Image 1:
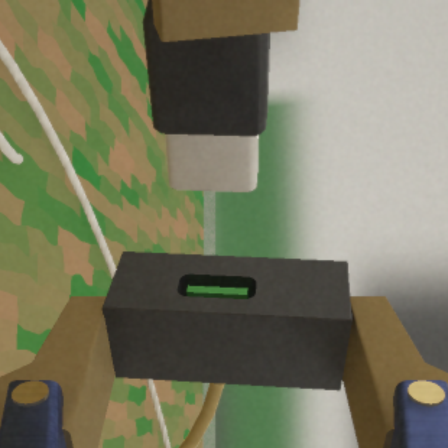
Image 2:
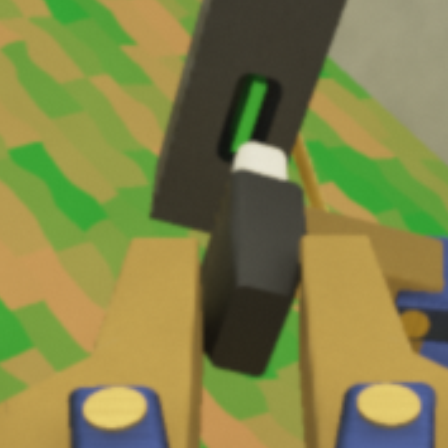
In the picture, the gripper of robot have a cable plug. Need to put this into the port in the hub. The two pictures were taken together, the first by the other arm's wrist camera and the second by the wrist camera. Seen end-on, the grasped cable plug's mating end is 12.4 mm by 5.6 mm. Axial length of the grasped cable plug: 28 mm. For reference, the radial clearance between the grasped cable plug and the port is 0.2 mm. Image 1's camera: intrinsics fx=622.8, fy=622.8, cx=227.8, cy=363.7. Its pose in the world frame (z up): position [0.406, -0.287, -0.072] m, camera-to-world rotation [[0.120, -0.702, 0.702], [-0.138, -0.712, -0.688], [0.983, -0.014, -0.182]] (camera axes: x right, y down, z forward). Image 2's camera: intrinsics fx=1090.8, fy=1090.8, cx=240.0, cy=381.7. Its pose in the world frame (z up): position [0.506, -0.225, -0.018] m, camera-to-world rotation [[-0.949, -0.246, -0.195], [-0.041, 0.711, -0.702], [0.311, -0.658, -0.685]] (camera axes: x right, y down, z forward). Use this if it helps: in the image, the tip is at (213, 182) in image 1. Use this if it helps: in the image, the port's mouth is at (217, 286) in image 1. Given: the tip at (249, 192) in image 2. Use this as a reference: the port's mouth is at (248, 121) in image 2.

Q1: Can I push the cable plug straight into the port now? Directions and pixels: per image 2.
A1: Yes. It's lined up and straight, so push it straight in.
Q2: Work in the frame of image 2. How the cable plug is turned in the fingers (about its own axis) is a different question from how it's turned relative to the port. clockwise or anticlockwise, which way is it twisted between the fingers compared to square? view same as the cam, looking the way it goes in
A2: clockwise
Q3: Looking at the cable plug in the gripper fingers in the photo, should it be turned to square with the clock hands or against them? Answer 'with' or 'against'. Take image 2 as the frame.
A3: against
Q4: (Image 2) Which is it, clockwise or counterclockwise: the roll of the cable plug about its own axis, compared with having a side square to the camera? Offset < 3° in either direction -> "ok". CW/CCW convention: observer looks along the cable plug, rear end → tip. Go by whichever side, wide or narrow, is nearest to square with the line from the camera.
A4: clockwise
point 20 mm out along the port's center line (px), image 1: (213, 173)
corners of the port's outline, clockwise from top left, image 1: (181, 273), (257, 277), (255, 299), (175, 295)
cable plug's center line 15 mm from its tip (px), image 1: (209, 73)
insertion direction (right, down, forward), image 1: [0.01, 0.71, 0.71]
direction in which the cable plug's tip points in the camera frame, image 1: [0.01, 0.71, 0.70]
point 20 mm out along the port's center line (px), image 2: (249, 197)
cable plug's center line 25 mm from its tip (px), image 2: (250, 316)
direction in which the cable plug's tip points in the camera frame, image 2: [0.00, -0.62, 0.78]
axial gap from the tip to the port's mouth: 18.7 mm
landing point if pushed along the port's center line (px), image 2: (248, 121)
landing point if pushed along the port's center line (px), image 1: (216, 286)
